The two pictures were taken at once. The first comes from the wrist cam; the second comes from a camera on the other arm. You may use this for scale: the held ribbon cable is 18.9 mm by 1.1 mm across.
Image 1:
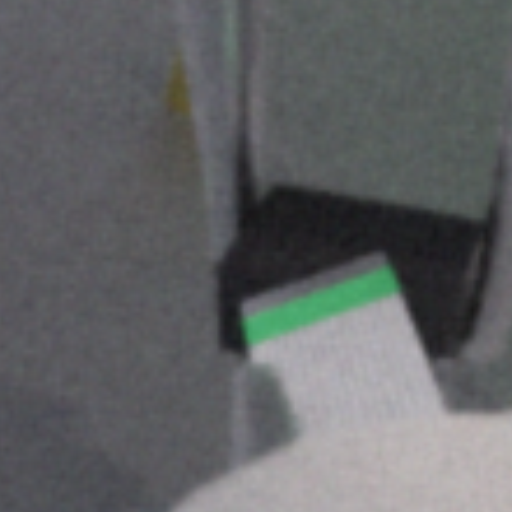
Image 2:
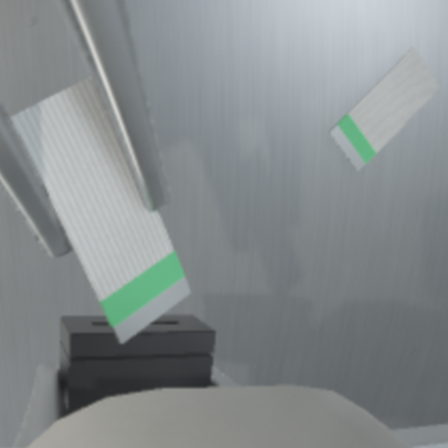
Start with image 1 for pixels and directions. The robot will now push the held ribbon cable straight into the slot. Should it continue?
Not yet. Swing the held ribbon cable's tail end 22° to the left and 18° further from the camera, pivoting on its leading end. Twist it 19° clockwise, as seen from its tail end. Shift the held ribbon cable 5.1 mm to the right and 11.0 mm further from the camera. Then push it straight in.

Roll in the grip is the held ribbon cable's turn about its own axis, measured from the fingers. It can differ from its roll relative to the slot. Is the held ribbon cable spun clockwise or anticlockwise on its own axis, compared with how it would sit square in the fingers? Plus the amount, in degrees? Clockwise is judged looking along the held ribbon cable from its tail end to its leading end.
anticlockwise, 22°
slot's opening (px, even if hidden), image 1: [328, 335]
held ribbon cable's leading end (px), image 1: [313, 280]
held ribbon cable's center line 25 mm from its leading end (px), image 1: [345, 394]
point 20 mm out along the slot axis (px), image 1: [275, 432]
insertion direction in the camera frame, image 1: [0.45, -0.56, 0.69]
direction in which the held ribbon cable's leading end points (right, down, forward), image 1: [0.01, -0.49, 0.87]
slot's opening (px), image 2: [136, 323]
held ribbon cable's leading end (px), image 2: [156, 317]
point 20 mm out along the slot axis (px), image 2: [140, 232]
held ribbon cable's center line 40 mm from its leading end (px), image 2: [72, 132]
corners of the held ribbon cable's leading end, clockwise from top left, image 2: [118, 342], [187, 291], [191, 292], [121, 344]
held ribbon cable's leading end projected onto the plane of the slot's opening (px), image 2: [154, 338]
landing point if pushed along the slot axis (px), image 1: [324, 260]
